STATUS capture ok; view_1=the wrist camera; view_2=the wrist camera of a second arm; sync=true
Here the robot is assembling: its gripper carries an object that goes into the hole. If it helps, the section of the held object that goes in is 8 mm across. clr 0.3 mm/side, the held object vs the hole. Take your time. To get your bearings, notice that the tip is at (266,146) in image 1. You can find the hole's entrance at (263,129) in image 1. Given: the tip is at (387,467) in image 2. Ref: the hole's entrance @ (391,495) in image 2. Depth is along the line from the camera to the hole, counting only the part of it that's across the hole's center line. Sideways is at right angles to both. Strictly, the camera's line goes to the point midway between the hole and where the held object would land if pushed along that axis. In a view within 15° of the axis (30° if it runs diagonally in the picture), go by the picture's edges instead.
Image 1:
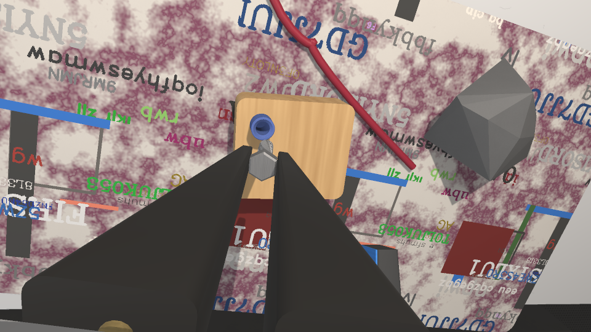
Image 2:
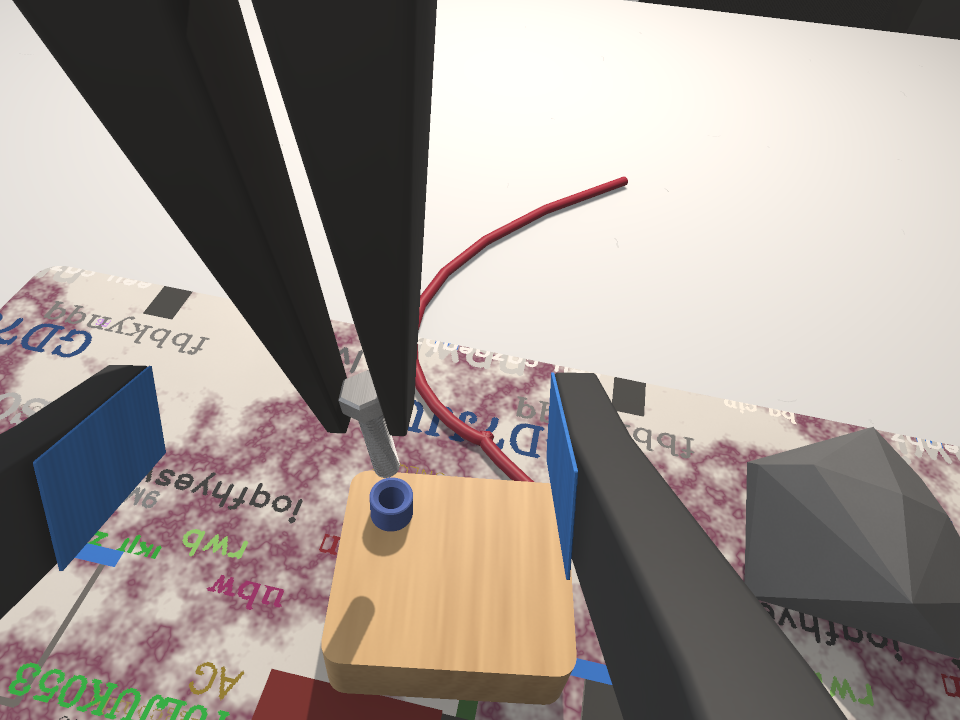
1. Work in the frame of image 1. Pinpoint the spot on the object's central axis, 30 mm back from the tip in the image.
(263,163)

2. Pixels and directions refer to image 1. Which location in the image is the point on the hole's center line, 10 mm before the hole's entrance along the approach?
(265,133)

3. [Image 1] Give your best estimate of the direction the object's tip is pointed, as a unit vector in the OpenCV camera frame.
[-0.03, -0.31, 0.95]

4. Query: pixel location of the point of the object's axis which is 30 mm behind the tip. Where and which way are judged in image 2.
(367,403)

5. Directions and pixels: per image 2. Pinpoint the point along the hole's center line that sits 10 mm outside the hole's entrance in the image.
(390,478)

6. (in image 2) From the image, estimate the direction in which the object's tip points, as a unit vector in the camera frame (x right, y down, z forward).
[0.08, 0.69, 0.72]

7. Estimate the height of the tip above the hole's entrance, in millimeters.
22.1 mm

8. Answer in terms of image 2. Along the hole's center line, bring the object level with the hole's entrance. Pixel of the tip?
(388,506)

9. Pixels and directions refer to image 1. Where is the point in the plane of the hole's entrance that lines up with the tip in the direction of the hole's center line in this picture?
(261,135)

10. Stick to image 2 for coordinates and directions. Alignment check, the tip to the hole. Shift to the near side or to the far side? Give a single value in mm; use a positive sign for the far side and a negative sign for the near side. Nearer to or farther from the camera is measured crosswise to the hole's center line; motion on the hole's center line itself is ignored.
4.2

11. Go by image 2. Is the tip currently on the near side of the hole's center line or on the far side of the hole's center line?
near side

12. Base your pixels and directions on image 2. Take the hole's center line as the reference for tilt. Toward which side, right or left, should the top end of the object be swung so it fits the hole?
right

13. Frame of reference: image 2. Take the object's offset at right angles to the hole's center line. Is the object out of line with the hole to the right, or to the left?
left

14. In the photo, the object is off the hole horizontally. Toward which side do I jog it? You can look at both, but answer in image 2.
The right side

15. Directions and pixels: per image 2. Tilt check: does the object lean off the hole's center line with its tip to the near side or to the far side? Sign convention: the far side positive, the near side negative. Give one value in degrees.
-2

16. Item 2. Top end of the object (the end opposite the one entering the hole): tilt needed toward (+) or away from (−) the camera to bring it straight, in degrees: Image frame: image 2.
2°

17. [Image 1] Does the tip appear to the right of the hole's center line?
no

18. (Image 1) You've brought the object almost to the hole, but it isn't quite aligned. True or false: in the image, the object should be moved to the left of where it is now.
False
